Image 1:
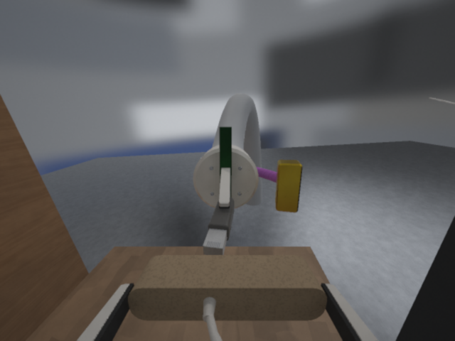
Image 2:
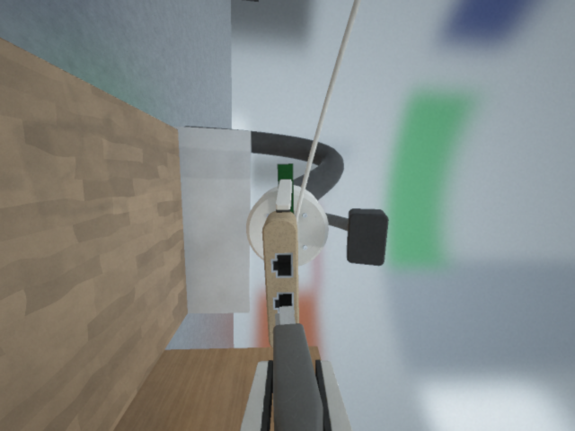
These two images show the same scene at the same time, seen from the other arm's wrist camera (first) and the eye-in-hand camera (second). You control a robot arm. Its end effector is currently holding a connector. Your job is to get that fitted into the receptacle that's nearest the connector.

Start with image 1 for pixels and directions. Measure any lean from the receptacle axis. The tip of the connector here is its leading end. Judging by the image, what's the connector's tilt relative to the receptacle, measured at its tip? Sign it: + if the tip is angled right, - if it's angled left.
-8°
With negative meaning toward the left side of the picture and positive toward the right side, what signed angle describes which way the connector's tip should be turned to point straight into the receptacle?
+8°
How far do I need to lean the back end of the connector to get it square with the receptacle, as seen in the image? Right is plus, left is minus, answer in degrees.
-8°
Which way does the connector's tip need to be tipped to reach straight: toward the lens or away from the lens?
Toward the lens, by 6°.
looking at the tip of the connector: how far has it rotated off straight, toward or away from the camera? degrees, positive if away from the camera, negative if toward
+6°
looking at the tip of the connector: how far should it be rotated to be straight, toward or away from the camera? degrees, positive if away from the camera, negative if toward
-6°
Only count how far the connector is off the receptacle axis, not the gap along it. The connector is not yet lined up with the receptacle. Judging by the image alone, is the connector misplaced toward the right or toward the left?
Toward the left
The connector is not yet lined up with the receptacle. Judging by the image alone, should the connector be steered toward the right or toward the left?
Toward the right
